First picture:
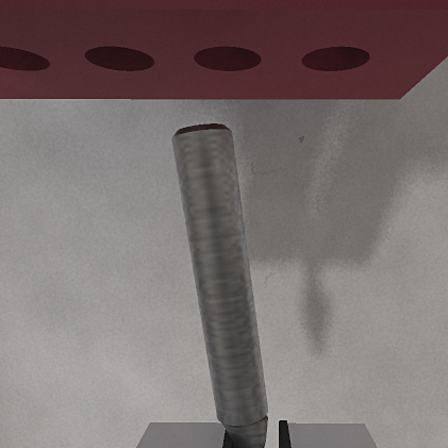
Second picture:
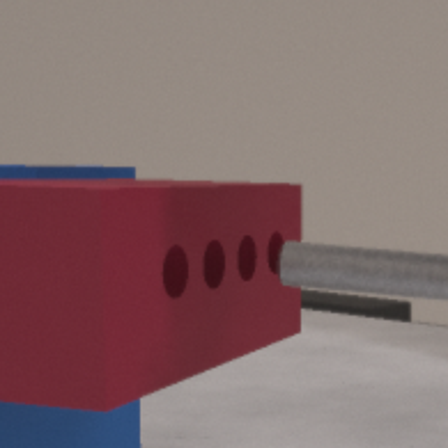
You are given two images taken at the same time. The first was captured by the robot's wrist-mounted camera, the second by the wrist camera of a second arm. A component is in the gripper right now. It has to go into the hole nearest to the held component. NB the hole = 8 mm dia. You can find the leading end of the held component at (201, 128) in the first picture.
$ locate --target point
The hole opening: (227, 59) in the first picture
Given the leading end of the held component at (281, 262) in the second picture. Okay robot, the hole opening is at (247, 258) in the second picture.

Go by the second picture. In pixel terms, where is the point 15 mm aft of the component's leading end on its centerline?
(370, 270)

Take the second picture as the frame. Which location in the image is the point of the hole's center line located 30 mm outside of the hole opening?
(415, 267)

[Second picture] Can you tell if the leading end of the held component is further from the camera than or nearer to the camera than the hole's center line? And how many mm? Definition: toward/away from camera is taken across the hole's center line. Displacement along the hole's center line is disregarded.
3.3 mm nearer

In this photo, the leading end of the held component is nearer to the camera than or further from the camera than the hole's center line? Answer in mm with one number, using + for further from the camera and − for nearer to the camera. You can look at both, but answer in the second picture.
-3.3

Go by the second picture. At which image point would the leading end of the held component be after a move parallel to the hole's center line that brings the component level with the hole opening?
(239, 260)

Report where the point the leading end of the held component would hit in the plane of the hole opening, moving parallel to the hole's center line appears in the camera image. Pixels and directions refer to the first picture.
(199, 60)

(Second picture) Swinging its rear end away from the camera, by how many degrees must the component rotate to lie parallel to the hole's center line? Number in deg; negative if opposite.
-7.7

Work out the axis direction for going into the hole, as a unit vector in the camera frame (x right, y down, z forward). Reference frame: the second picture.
[-0.96, -0.07, 0.28]

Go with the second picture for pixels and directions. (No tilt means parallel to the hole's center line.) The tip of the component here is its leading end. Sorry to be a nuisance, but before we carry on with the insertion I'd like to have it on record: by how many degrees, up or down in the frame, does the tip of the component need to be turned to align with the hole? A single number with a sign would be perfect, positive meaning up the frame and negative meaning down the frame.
-2.1°

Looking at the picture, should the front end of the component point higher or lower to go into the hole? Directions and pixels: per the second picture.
lower

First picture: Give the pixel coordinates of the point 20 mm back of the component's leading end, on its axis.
(224, 287)

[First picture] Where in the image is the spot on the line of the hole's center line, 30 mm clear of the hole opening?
(229, 306)
